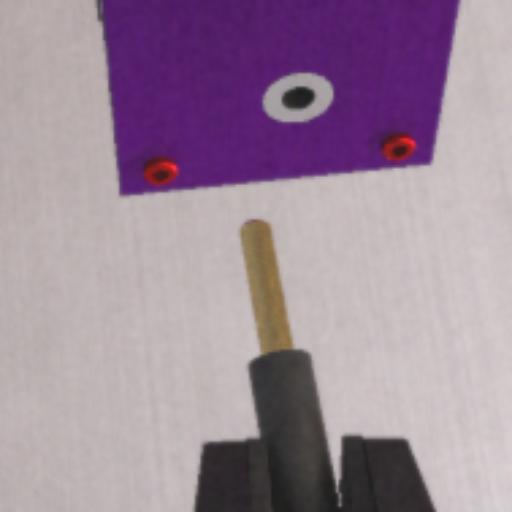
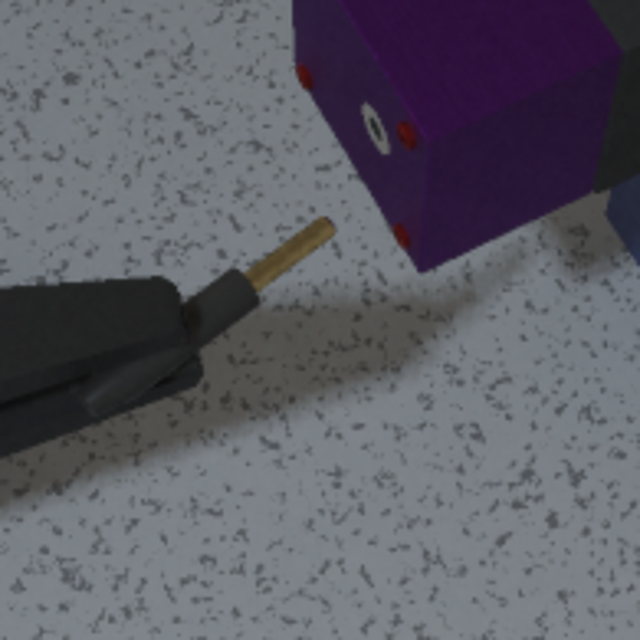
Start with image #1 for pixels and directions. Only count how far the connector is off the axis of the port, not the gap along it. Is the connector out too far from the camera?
Yes
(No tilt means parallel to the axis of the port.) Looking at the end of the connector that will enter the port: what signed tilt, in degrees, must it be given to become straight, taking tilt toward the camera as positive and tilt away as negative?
-13°
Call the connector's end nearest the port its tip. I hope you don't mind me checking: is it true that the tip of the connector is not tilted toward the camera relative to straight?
No
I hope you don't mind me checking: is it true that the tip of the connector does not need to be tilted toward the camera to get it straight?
Yes
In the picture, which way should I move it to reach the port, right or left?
right
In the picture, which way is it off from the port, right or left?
left
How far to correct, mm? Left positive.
-8.6 mm
